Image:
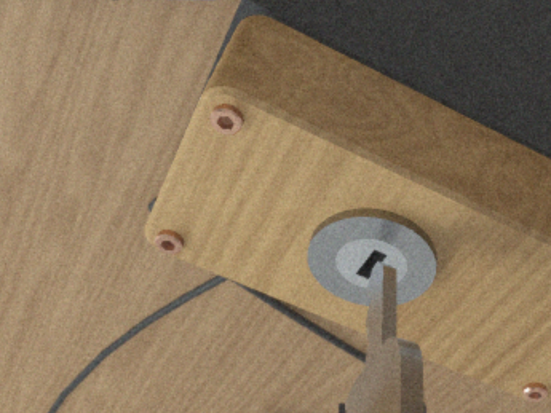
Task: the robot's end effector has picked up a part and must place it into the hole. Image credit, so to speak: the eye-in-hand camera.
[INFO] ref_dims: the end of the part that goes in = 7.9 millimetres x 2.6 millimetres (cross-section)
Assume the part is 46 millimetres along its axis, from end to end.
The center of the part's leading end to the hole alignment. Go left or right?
left

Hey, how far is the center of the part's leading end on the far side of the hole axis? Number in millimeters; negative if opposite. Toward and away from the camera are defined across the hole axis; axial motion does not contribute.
-4.4

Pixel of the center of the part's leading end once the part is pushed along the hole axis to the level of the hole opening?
[384, 250]

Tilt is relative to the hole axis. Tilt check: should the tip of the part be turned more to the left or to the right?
right

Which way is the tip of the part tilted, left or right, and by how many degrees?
Left, 5.8 degrees

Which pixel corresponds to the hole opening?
[371, 264]

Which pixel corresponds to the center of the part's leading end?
[381, 267]

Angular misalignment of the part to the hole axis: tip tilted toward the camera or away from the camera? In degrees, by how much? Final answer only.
2.1° toward

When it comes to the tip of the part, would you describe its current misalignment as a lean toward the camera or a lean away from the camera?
Toward

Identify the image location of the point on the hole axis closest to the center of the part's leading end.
[368, 281]

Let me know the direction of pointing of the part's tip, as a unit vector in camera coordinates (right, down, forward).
[0.00, -0.70, 0.72]

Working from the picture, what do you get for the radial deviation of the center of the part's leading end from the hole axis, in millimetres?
4.9
